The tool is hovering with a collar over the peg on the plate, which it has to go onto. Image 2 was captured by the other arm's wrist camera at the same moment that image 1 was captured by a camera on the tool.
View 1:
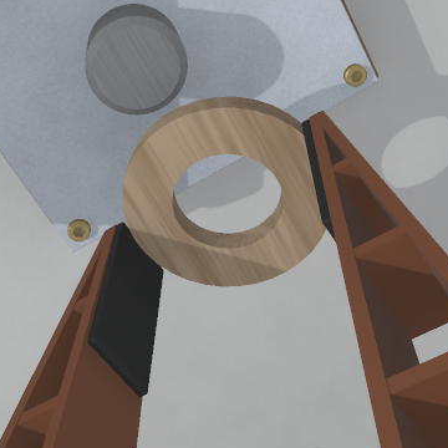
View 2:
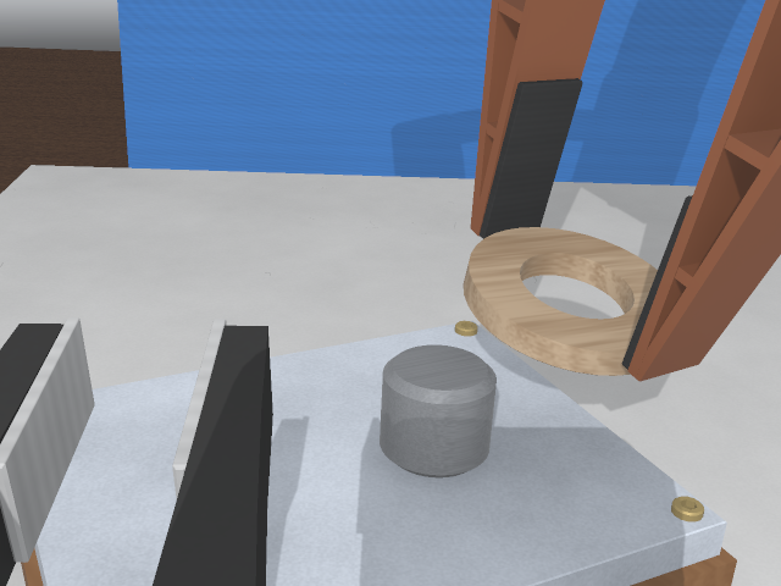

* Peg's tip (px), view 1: (137, 68)
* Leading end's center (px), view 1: (227, 188)
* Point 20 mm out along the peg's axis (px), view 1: (141, 93)
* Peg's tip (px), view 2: (440, 366)
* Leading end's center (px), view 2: (569, 307)
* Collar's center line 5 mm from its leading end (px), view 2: (575, 288)
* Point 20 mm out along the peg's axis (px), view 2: (447, 278)
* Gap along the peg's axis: 6 mm
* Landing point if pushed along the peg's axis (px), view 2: (566, 331)
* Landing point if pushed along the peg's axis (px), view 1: (223, 178)

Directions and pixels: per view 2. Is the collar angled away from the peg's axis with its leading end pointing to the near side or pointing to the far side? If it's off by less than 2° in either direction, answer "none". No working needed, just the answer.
Far side

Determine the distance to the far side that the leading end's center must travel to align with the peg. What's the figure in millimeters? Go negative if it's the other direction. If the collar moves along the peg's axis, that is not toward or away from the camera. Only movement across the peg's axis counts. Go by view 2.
-24

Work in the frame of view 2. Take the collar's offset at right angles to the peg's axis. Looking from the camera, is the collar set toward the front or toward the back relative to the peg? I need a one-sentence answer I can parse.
It is set toward the back.

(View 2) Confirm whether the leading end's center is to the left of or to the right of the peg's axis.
Right

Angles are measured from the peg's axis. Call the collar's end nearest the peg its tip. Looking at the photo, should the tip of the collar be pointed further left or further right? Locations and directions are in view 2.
It should be pointed further right.

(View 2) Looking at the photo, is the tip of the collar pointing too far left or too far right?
It's pointing too far left.
